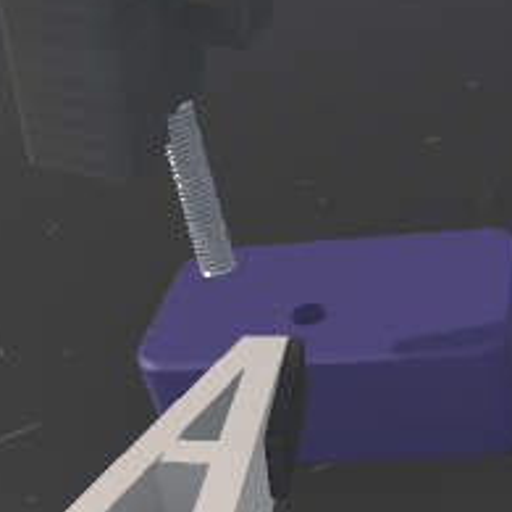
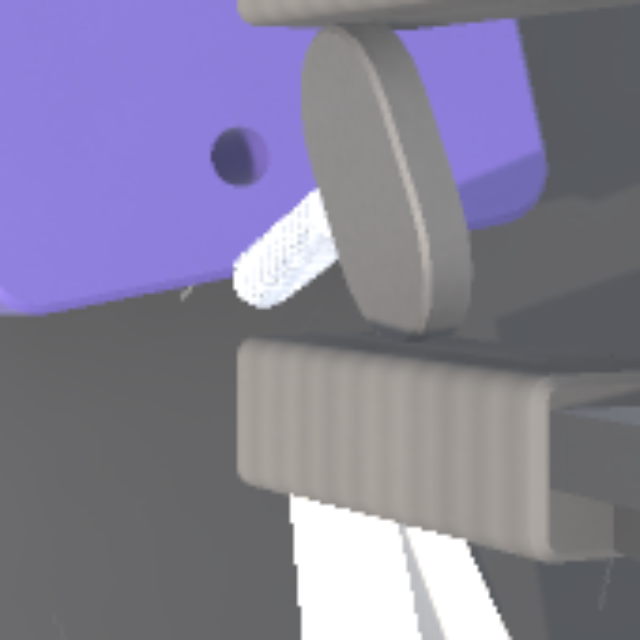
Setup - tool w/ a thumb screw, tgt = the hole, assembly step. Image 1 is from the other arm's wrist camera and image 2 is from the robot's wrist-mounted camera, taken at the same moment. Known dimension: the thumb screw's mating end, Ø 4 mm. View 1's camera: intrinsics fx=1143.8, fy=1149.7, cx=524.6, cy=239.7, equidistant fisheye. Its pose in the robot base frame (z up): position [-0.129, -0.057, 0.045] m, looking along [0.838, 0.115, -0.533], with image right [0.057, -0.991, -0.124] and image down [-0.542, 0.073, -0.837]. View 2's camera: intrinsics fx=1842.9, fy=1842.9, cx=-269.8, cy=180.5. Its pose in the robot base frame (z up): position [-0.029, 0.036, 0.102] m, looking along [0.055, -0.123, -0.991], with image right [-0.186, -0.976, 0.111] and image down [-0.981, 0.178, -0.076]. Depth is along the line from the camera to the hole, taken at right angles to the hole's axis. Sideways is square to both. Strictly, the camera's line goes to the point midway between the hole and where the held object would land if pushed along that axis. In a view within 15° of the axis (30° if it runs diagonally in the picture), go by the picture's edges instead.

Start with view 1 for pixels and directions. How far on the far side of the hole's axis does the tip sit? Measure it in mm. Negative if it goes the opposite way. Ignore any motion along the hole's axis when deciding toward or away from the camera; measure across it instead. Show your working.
View 1: tip at x=218, y=269, hole at x=309, y=313
View 2: tip at x=261, y=278, hole at x=240, y=156
Let g be the gap along the axis, d the offset away from view 1's camera, and s the offset to the right in view 1
s ≈ -8.2 mm
In view 1 it looks 7.0 mm out along the axis: 0.83 g + 0.55 d + 0.02 s = 7.0
In view 2 it looks 8.2 mm across the axis (down is positive): -0.93 d - 0.36 s = 8.2
Solving: g = 12.4 mm, d = -5.6 mm
Final answer: -5.6

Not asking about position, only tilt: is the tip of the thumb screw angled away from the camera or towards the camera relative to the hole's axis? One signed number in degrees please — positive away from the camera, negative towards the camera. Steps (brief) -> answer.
If it were straight, the thumb screw would be seen about 60° from end-on
It's seen about 73° from end-on
Its rear end leans 73 - 60 = 13° away from the camera, so its tip points towards the camera
Final answer: -13
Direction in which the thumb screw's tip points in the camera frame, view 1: [0.19, 0.93, 0.33]
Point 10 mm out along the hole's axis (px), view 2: x=296, y=143
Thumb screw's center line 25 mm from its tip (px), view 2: x=387, y=175
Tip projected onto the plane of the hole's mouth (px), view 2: x=194, y=282
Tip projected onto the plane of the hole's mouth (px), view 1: x=248, y=361

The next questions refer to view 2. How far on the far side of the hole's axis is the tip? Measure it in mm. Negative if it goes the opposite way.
-5.0
